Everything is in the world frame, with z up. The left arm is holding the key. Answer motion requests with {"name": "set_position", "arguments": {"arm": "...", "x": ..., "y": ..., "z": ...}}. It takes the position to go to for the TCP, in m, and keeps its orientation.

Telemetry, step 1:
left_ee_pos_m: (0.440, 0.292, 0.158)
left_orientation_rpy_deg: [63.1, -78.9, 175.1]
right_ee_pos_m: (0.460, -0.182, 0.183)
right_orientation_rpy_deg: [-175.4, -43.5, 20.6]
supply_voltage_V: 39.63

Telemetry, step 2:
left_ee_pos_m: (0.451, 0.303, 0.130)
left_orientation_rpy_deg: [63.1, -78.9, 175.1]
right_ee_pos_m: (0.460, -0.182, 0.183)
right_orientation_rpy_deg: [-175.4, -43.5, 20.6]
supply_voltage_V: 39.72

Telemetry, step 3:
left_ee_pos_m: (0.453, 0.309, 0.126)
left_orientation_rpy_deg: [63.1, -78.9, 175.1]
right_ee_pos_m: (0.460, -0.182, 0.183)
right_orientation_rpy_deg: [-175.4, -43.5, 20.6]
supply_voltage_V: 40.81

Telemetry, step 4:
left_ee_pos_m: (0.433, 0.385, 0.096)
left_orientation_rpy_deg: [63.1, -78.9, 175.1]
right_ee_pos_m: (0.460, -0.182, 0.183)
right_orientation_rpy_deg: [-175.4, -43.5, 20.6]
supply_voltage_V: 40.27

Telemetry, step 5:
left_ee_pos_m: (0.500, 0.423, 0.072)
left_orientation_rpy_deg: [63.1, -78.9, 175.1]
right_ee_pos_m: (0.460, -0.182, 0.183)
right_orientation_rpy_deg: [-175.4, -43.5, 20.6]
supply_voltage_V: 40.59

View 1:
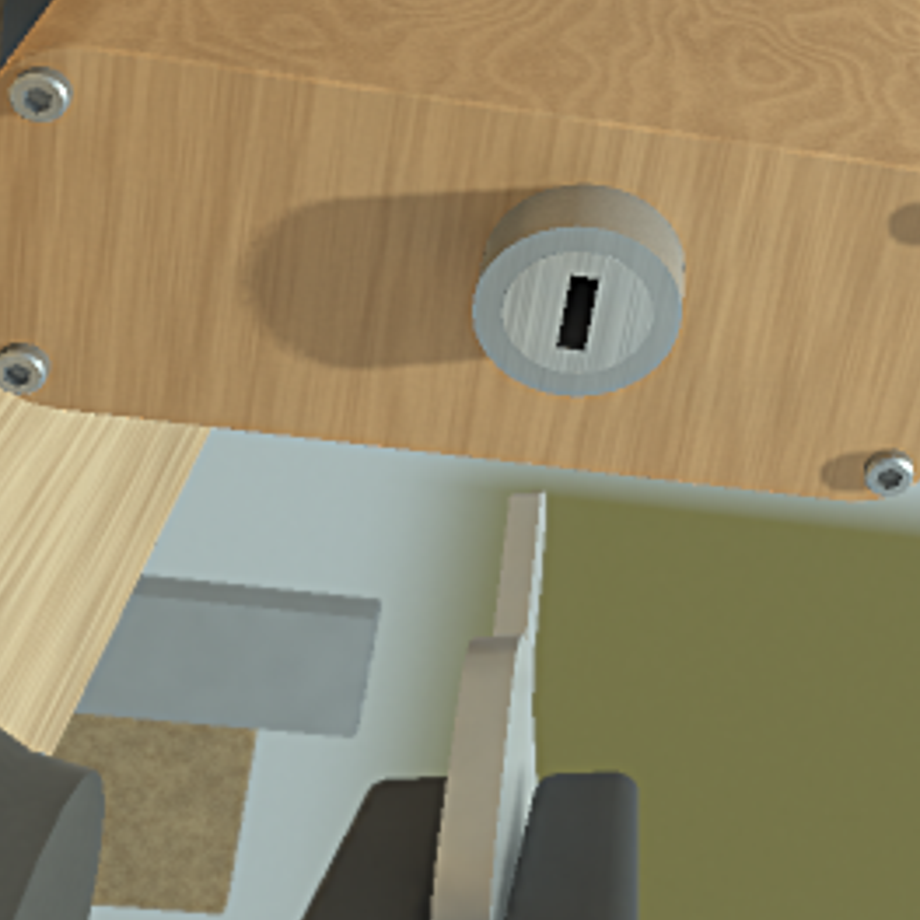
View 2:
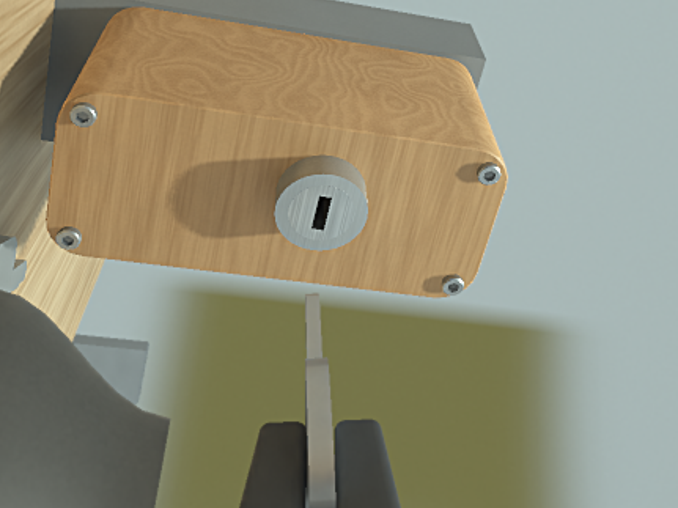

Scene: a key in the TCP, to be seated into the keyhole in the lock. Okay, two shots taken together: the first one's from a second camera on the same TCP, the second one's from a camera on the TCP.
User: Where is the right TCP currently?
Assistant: (0.460, -0.182, 0.183)
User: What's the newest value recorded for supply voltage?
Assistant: 40.59 V
